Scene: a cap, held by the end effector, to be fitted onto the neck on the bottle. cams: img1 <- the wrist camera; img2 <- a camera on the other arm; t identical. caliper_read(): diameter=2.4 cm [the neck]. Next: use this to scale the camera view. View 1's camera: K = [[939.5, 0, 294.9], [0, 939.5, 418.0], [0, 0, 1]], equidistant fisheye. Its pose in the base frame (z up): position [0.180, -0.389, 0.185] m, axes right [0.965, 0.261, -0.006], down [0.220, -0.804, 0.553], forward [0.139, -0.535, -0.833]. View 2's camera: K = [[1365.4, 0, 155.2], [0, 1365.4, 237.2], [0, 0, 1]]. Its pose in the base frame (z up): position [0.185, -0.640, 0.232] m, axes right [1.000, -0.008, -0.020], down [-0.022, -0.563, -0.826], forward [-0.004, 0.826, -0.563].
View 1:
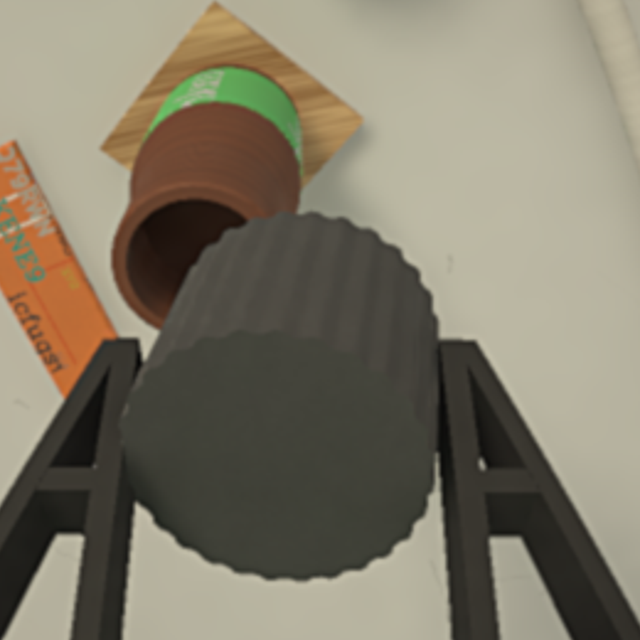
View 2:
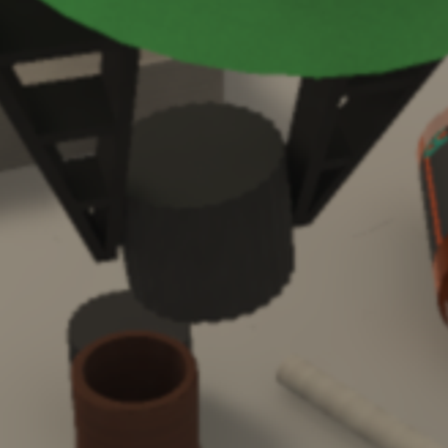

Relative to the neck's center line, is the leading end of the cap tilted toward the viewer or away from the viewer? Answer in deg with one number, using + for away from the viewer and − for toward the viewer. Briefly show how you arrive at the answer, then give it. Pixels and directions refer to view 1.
If it were straight, the cap would be seen about 28° from end-on
It's seen about 32° from end-on
Its back end leans 32 - 28 = 4° away from the viewer, so its leading end points toward the viewer
Answer: -4
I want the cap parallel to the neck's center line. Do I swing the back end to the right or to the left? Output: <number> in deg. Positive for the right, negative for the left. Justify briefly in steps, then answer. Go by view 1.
Leading end at (307, 331)
20 mm back along its center line: (282, 434)
If it were straight, that would be at (308, 427)
The difference has a component of 25.0 px to the left
At about 10.08 px/mm, that's 25.0 / 10.08 = 2.5 mm
Its back end leans asin(2.5 / 20) = 7° that way, so its leading end points to the right
Answer: 7
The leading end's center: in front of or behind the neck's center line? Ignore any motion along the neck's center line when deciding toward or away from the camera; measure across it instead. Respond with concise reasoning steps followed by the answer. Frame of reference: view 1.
View 1: leading end at (307, 331), neck at (196, 265)
View 2: leading end at (210, 266), neck at (134, 368)
Let g be the gap along the axis, d the offset away from view 1's camera, and s the offset to the right in view 1
s ≈ 14.8 mm
In view 1 it looks 4.4 mm out along the axis: 0.42 g + 0.9 d - 0.12 s = 4.4
In view 2 it looks 17.8 mm out along the axis: 0.77 g - 0.64 d + 0.07 s = 17.8
Solving: g = 19.8 mm, d = -2.4 mm
Answer: in front
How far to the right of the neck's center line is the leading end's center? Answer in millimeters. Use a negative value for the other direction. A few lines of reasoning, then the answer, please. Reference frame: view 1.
Leading end at (307, 331), neck at (196, 265)
Gap along the axis ≈ 19.8 mm
Pushed straight on, it lands at (306, 262)
Its miss has a component of 109.3 px to the right
Scale that way ≈ 7.38 px/mm
Offset = 109.3 / 7.38 = 14.8 mm
Answer: 14.8
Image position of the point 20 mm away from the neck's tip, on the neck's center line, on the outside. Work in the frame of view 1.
(179, 335)
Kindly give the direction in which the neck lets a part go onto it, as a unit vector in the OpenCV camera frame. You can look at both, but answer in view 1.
[0.01, -0.55, 0.83]
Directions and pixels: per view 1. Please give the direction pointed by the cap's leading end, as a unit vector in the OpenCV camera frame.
[0.14, -0.59, 0.80]
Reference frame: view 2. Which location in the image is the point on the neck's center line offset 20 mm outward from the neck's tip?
(131, 281)
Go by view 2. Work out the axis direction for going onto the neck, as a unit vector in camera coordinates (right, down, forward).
[0.02, 0.83, 0.56]
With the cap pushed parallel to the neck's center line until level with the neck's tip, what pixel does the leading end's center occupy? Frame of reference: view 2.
(210, 352)
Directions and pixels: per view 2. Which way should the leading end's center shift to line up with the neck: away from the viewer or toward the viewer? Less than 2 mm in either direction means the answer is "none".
toward
